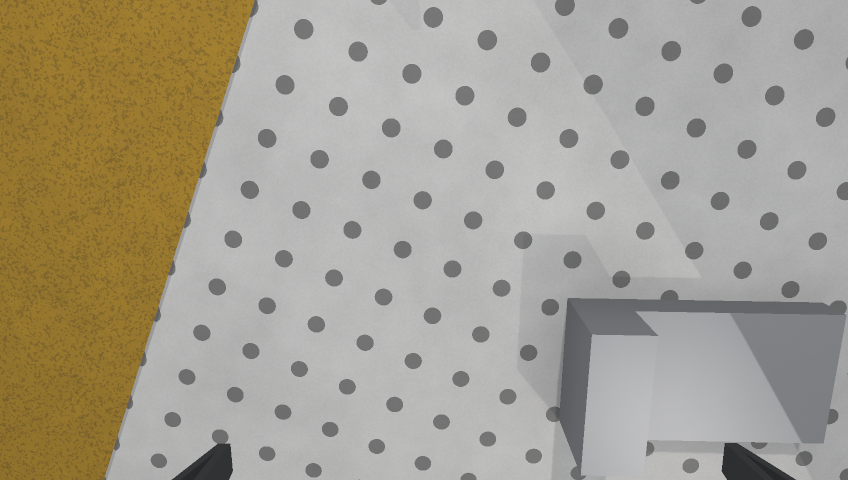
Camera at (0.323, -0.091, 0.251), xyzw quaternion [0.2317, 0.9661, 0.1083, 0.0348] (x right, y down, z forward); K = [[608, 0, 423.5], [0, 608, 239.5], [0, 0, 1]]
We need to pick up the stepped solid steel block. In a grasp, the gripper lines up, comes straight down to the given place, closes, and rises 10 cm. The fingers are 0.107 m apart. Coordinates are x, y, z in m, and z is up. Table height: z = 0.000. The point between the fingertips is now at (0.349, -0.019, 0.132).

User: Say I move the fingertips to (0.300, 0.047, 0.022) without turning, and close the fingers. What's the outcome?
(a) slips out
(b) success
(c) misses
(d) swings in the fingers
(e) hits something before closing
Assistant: b

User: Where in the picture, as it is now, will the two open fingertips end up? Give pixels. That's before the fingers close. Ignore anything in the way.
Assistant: (506, 384) and (771, 383)

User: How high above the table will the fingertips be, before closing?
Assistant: 0.022 m
